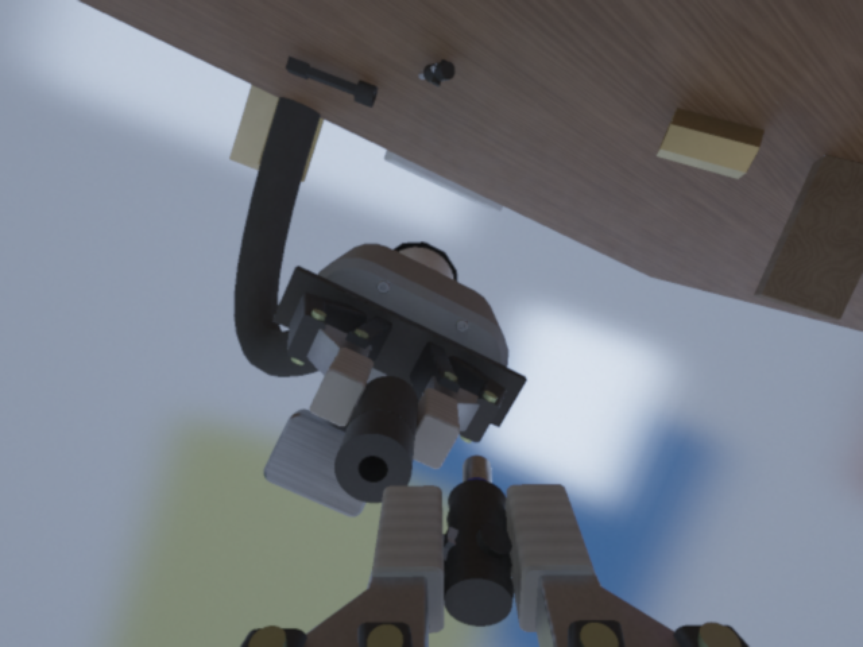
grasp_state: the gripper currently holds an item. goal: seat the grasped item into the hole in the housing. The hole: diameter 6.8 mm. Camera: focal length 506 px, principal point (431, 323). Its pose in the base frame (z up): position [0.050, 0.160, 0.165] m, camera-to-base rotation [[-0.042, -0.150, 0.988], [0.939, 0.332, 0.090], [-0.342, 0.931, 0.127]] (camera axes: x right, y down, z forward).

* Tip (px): (476, 465)
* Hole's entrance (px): (373, 469)
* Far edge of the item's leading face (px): (475, 477)
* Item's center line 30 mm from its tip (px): (477, 583)
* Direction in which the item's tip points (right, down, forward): [0.08, -0.39, 0.92]
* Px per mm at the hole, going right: 4.4
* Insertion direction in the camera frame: [0.01, -0.25, 0.97]
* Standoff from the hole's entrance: 1 mm
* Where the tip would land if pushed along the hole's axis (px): (476, 462)
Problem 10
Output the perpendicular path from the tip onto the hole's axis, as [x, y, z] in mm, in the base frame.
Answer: [1.5, -21.1, 9.6]
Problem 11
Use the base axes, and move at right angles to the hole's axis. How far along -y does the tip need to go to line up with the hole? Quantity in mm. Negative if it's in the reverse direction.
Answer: 21
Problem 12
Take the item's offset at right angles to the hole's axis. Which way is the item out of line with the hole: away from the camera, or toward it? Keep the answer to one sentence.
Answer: It is out of line toward the camera.
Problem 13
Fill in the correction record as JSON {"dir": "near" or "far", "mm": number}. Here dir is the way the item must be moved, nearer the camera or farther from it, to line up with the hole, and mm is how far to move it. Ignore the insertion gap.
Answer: {"dir": "far", "mm": 3}
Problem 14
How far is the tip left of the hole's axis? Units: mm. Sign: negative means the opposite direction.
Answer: -23
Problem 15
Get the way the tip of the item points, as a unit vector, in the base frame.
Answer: [0.96, 0.02, -0.28]
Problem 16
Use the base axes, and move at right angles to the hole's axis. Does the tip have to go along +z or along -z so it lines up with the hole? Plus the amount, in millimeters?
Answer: +z, 10 mm
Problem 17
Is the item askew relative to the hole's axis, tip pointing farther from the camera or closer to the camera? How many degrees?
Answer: Closer, 9°
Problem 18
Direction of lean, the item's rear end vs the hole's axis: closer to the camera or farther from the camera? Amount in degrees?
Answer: Farther, 9°
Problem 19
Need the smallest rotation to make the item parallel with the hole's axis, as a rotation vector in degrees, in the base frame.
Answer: [0, -9, 0]
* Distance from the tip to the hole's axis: 23 mm
